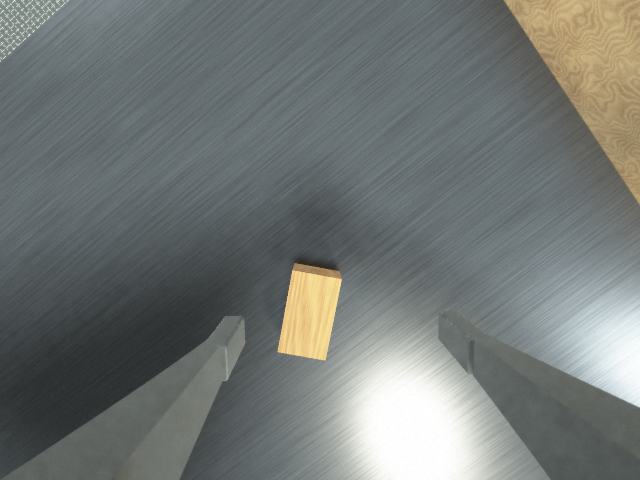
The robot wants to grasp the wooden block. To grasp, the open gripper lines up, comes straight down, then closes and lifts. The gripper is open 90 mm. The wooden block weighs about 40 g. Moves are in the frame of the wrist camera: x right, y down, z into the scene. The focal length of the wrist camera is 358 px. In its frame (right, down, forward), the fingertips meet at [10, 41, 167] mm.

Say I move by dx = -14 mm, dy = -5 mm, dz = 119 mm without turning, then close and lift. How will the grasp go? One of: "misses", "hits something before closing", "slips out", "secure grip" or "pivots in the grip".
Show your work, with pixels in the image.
Open fingertips: [258, 286] and [371, 283]
Their height above the table: 9 mm
Way in: clear.
The fingers overlap it by 18 mm from their tips.
Width at the pads: 40 mm
Once gripped, the pads press on it about 10° from head-on.
Weight: about 40 g
Center of mass: [309, 310], 20 mm horizontally from the middle of where it's gripped
The pads can hold that.
Answer: secure grip
